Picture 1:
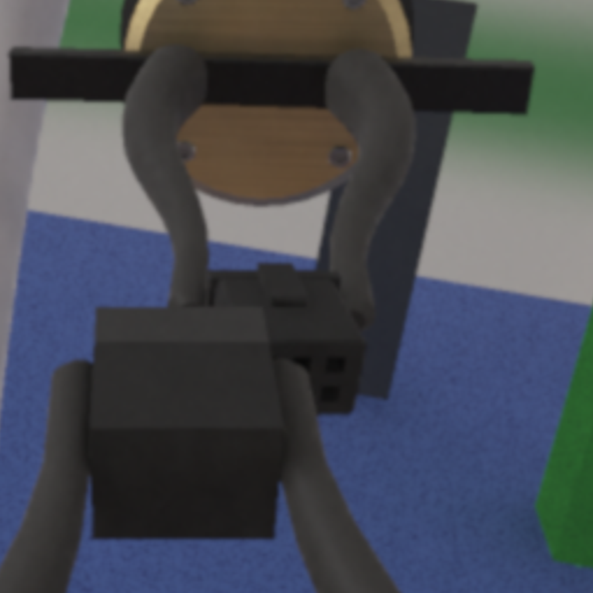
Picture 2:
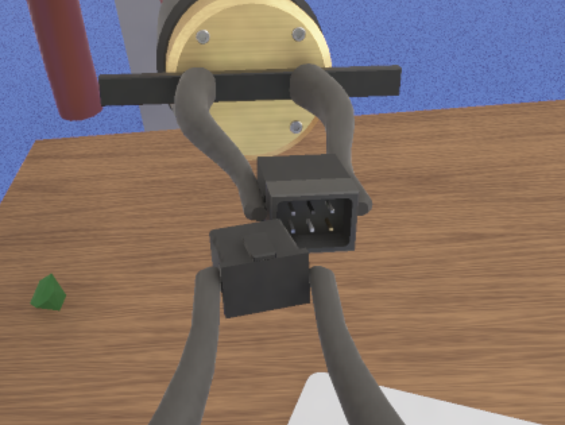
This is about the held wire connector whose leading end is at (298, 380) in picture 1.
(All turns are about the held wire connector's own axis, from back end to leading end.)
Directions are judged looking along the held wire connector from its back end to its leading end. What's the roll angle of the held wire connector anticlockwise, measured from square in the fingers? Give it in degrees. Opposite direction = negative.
4

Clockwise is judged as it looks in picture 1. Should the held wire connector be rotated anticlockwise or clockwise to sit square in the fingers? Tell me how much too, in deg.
Anticlockwise, 4 degrees

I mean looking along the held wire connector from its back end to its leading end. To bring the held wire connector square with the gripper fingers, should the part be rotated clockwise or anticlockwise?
Clockwise
